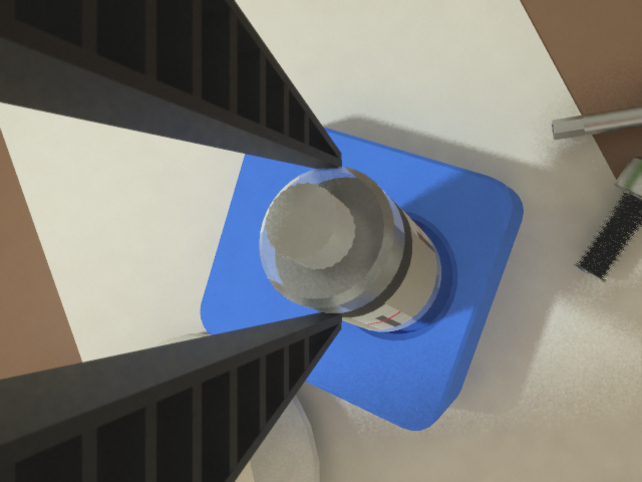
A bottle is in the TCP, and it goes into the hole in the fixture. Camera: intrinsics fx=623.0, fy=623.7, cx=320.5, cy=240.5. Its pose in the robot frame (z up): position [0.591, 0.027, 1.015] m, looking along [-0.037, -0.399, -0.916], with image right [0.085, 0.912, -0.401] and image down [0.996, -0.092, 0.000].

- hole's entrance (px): [392, 275]
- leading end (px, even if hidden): [386, 275]
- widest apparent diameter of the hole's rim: 119 px
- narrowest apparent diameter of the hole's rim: 113 px
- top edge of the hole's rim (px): [381, 217]
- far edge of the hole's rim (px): [338, 284]
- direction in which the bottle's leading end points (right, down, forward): [0.39, 0.24, 0.89]
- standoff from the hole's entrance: 0.004 m
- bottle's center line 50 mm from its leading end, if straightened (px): [327, 285]

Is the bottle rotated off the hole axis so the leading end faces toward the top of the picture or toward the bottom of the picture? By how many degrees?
down, 14°

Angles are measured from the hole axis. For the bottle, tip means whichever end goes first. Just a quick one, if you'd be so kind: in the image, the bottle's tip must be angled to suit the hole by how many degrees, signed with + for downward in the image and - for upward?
-14°

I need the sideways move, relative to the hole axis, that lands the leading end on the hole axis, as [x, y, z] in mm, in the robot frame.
[0.1, 0.6, 0.0]

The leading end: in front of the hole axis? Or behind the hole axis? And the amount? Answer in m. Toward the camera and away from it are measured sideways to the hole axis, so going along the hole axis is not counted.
behind, 0.001 m

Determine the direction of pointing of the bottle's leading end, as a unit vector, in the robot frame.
[0.24, -0.02, -0.97]
